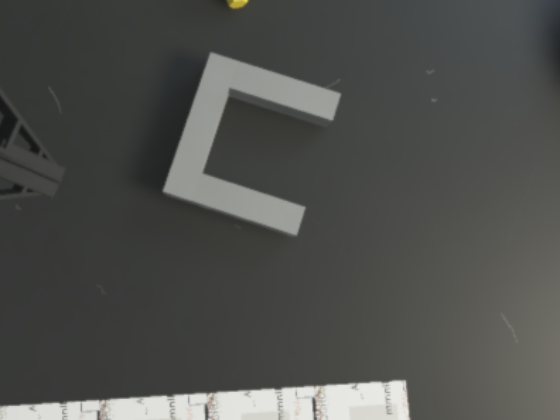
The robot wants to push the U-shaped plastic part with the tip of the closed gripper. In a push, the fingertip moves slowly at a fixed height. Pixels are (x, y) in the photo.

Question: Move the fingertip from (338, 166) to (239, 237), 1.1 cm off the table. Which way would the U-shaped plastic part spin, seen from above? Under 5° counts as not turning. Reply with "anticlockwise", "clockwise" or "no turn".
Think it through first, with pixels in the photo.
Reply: In the photo, it goes mostly left.
The center of mass is at (239, 141).
The push's line passes below the center of mass.
Pushing left, below the center of mass, turns it clockwise.
Answer: clockwise
